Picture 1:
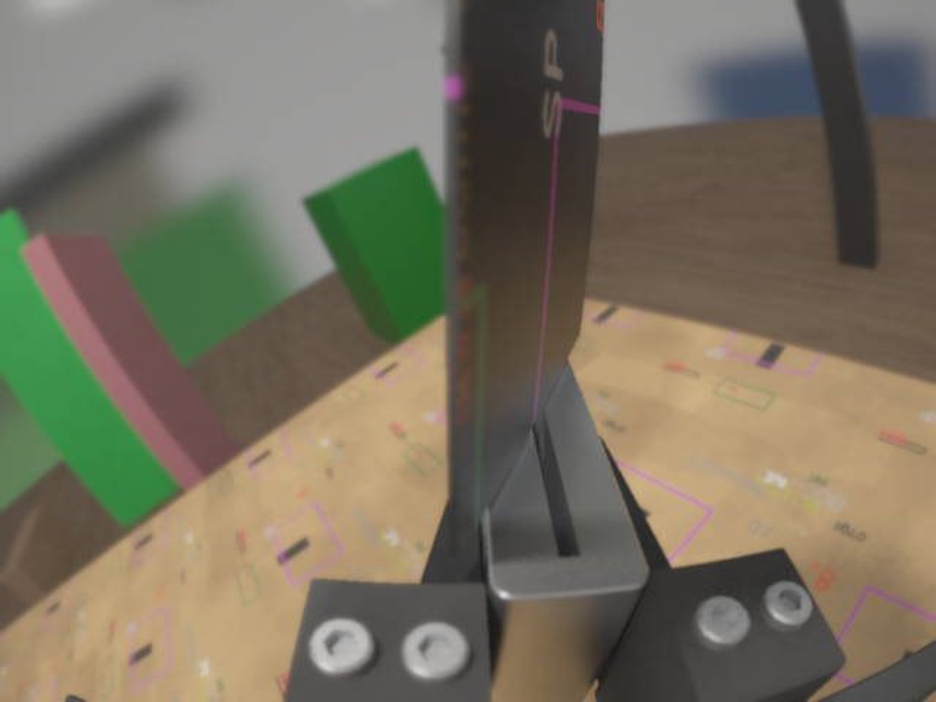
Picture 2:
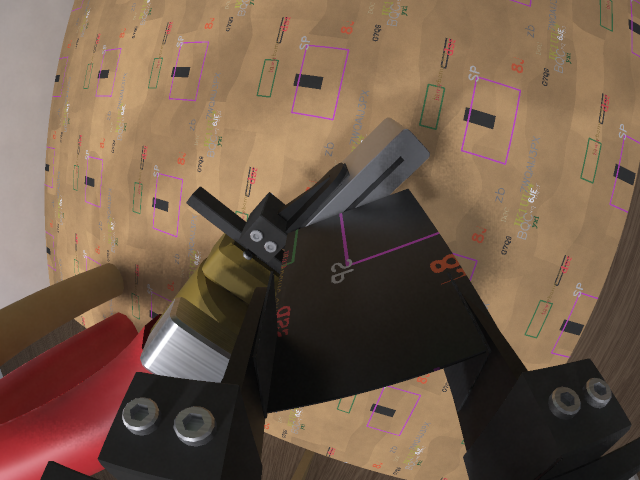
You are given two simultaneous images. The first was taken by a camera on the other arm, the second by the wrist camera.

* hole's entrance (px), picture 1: (534,403)
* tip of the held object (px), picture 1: (536,412)
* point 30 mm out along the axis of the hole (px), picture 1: (551,194)
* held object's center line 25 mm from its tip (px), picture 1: (552,232)
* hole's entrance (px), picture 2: (354,204)
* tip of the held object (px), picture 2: (347,211)
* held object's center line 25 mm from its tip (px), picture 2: (352,240)
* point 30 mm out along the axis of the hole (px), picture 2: (362,239)
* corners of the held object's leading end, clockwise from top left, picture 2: (290,232), (405,189), (405,191), (291,233)
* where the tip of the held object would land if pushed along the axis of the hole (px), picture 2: (347,210)
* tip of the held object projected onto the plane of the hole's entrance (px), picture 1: (535,419)
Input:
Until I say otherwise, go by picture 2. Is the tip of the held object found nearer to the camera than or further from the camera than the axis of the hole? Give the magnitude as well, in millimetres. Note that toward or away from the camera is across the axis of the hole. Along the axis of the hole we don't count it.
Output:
1.9 mm further
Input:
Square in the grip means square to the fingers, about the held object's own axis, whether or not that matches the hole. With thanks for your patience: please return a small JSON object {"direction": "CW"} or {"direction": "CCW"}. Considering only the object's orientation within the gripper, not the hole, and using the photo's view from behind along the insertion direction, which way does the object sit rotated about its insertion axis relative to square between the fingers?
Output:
{"direction": "CCW"}
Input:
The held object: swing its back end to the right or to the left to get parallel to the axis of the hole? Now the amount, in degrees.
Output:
0°
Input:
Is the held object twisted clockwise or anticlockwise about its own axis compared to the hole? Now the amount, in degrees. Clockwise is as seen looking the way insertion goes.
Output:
25° clockwise
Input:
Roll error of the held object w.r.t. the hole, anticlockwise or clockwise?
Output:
clockwise
